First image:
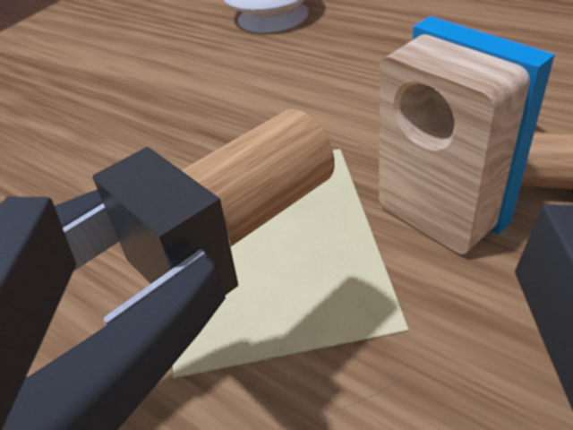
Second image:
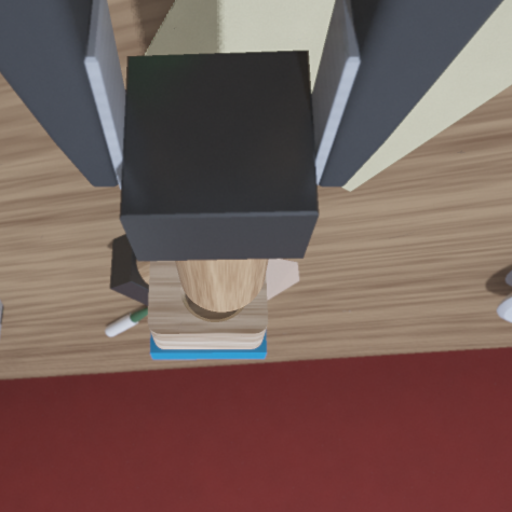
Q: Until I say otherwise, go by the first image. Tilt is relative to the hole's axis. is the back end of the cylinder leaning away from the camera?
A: no

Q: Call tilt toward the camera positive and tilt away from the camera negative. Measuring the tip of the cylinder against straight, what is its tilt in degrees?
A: -4°

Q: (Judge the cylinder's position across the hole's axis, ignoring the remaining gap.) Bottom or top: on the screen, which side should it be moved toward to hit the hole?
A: bottom

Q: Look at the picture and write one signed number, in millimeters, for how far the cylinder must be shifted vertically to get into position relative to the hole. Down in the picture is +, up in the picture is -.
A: +17 mm

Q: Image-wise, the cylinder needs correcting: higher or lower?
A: Lower

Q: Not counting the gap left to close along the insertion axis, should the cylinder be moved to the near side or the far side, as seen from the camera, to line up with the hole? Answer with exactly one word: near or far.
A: far
